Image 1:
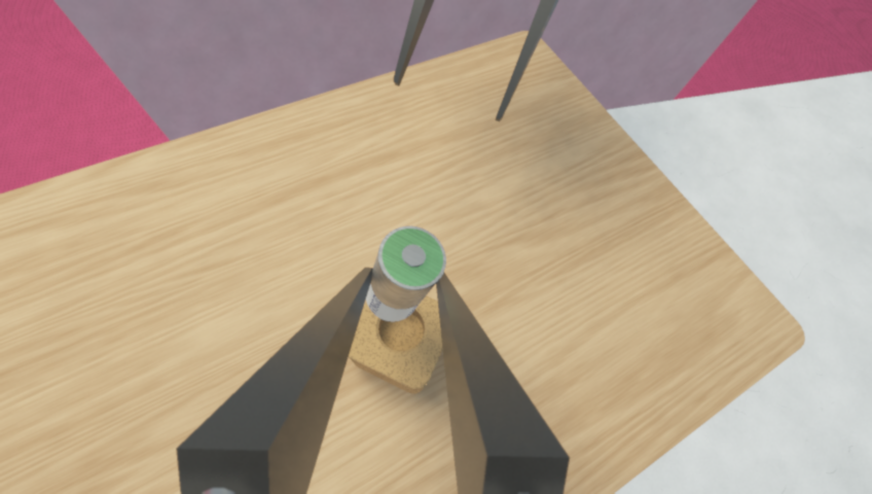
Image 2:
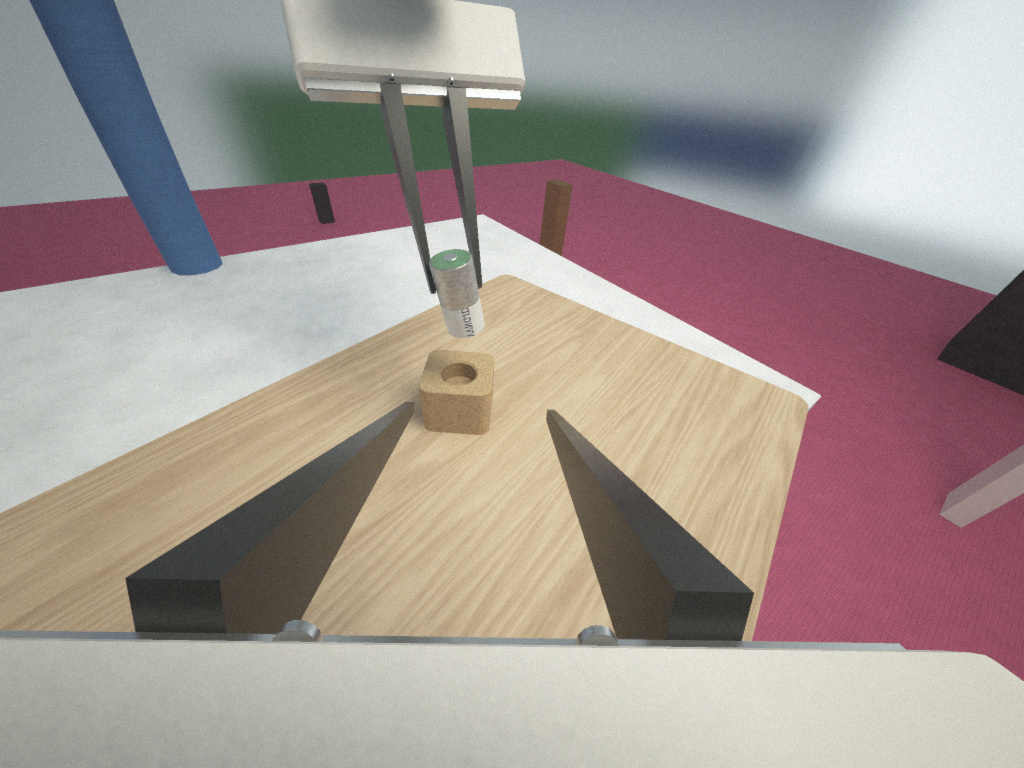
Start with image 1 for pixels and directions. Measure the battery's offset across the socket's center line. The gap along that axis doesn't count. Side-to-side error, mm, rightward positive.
-4.8 mm
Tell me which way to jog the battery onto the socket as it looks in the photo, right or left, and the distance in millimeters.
Right, 4.8 millimeters
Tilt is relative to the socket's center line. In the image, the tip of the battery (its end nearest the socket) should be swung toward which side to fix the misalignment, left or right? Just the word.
right
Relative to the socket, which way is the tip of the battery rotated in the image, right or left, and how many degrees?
Left, 10 degrees
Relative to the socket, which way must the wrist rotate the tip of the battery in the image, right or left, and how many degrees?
Right, 10 degrees
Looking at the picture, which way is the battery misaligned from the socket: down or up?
Up
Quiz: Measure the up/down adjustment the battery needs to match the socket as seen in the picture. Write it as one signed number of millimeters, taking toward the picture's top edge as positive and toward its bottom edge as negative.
-5.6 mm
